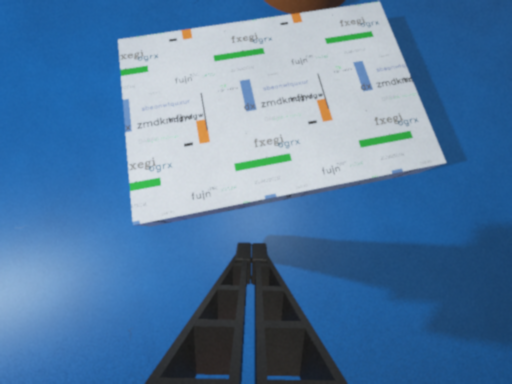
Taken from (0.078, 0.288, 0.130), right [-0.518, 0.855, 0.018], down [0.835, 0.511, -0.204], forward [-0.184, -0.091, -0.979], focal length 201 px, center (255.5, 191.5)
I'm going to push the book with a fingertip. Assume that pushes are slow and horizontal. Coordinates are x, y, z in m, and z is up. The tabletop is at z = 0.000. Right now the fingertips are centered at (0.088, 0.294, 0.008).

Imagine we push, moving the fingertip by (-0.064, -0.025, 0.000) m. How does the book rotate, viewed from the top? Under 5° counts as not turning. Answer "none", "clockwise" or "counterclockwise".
none
